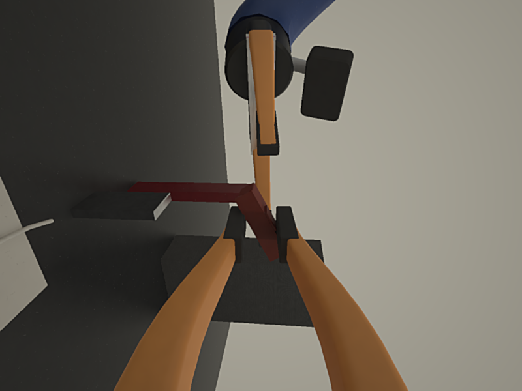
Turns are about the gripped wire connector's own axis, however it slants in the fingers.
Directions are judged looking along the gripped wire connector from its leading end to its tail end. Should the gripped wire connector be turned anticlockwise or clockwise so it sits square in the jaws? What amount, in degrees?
anticlockwise, 29°
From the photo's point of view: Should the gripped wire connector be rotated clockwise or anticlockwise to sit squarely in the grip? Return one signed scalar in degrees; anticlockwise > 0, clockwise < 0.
-29
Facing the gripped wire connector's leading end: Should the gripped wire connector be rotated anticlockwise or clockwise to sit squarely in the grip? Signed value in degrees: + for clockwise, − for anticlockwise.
-29
